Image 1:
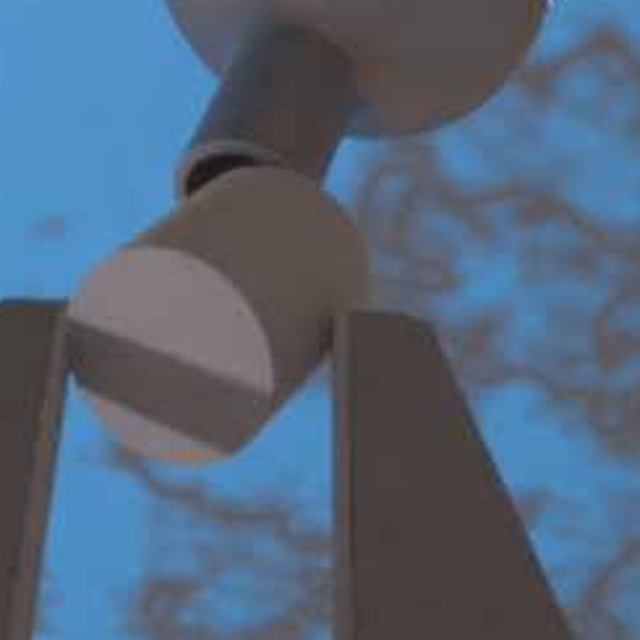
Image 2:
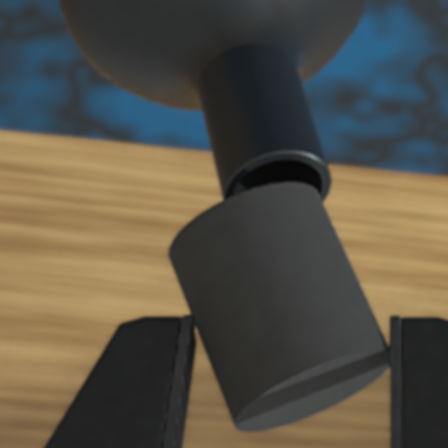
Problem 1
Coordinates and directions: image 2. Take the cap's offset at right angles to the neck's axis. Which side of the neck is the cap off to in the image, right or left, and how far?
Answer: Left, 4.3 mm
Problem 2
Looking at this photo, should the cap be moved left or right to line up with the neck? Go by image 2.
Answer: It should be moved right.
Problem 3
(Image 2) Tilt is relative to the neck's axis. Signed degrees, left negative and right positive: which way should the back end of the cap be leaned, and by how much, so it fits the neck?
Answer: -8°
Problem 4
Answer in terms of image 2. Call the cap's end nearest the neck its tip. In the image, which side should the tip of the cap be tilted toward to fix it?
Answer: Right
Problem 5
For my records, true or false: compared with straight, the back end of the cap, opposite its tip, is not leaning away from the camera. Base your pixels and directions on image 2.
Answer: False
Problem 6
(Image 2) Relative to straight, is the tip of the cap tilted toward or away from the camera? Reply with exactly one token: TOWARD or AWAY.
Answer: TOWARD
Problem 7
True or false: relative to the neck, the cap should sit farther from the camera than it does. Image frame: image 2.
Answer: True
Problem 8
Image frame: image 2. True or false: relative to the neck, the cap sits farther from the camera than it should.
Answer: False
